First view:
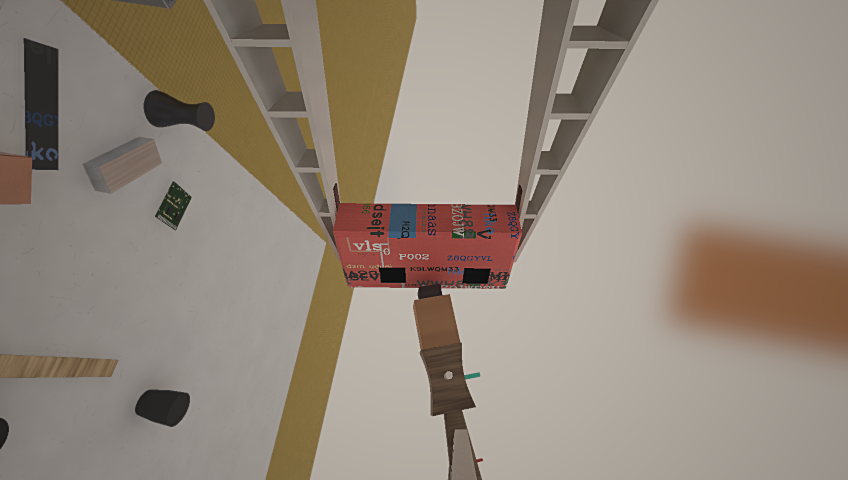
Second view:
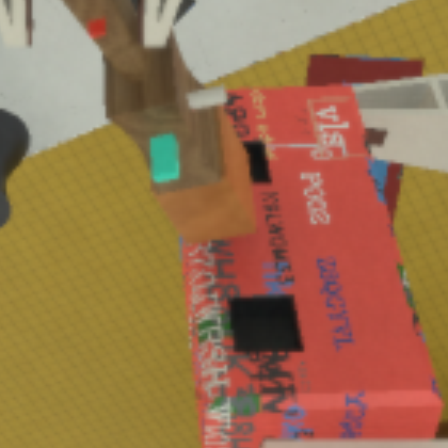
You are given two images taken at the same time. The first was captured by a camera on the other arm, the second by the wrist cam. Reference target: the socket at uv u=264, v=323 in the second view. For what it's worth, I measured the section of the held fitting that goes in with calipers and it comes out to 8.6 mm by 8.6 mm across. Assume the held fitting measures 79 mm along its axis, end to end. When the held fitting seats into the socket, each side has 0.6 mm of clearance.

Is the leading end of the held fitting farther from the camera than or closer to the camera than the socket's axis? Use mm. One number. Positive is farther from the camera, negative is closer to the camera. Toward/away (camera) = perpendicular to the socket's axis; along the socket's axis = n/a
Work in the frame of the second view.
18
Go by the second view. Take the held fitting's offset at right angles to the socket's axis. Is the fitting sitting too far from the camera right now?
Yes
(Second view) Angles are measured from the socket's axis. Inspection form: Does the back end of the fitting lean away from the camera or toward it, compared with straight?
The back end leans 15° toward the camera.
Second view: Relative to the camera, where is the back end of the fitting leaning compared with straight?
Toward the camera
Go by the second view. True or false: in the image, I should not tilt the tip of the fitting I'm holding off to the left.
False
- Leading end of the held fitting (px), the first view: (428, 288)
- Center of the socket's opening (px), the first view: (476, 276)
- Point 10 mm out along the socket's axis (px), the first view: (478, 297)
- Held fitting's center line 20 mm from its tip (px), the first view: (438, 338)
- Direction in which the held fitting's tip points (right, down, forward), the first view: [-0.18, -0.91, 0.37]
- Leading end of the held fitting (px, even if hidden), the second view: (226, 213)
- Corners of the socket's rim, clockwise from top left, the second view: (228, 297), (292, 295), (302, 350), (236, 352)
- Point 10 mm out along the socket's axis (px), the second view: (269, 281)
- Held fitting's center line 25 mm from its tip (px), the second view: (181, 137)
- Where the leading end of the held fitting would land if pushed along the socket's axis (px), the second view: (225, 226)
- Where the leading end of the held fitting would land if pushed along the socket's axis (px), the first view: (428, 281)
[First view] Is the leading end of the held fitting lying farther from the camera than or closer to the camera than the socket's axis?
Farther
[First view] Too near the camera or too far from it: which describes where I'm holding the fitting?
Too far from it.
